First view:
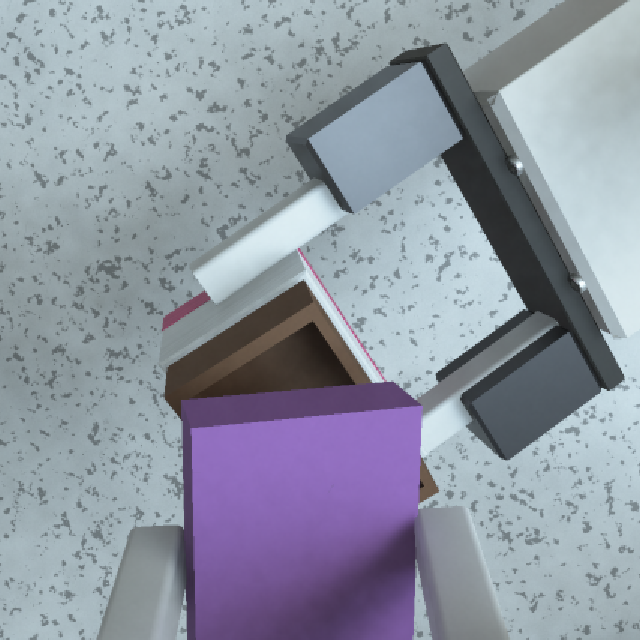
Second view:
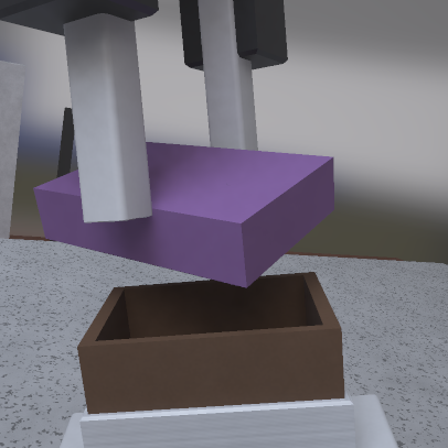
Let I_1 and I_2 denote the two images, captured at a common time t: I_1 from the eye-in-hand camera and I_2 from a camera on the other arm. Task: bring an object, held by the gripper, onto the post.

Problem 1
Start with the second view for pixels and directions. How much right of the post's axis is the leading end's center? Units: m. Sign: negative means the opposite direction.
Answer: -0.0031
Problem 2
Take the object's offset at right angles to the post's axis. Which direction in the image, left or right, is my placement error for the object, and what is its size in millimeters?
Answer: Left, 3.1 mm
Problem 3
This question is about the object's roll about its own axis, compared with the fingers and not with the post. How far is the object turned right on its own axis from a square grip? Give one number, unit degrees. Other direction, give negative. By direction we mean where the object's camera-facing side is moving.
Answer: -6
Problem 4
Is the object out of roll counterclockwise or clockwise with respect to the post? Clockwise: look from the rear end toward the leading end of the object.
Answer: Clockwise
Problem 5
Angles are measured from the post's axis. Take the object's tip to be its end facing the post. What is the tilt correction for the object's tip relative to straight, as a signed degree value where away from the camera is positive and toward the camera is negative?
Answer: -10°
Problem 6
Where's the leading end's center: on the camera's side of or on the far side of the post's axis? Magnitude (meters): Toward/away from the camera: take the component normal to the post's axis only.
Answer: 0.0092 m to the far side
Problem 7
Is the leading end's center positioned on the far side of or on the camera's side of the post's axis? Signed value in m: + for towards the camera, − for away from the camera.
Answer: -0.0092
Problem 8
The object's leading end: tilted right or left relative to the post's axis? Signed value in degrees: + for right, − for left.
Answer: 1
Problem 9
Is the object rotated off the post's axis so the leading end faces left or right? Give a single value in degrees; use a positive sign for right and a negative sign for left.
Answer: 1
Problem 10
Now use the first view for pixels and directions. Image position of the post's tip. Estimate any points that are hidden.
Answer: x=307, y=446
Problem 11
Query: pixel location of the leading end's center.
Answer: x=289, y=532
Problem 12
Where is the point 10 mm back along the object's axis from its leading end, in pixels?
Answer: x=305, y=562
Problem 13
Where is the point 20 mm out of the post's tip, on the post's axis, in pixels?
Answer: x=322, y=503
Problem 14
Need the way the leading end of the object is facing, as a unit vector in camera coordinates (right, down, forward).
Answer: [-0.26, -0.19, 0.95]
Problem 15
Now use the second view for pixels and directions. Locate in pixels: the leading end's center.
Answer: x=188, y=225
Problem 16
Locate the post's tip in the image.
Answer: x=210, y=304
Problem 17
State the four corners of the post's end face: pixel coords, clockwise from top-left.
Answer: x=113, y=287, x=314, y=271, x=341, y=328, x=77, y=346
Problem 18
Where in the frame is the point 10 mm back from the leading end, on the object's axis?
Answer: x=183, y=185
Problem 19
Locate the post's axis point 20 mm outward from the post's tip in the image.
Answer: x=201, y=218
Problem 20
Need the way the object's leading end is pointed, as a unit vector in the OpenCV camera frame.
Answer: [0.11, 0.91, 0.39]
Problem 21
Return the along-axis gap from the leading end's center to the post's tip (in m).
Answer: 0.0167
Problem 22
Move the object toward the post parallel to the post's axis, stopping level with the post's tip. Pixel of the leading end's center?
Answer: x=195, y=292
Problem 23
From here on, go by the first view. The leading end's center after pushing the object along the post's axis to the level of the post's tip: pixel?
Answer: x=281, y=482
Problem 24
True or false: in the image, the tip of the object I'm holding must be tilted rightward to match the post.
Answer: True
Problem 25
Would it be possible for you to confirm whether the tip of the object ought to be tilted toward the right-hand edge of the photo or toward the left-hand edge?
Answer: It ought to be tilted toward the right-hand edge.
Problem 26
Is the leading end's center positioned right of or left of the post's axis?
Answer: Left
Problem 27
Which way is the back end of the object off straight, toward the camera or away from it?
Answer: Toward the camera, by 4°.
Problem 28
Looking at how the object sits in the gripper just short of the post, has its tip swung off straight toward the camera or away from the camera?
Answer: Its tip has swung 4° away from the camera.
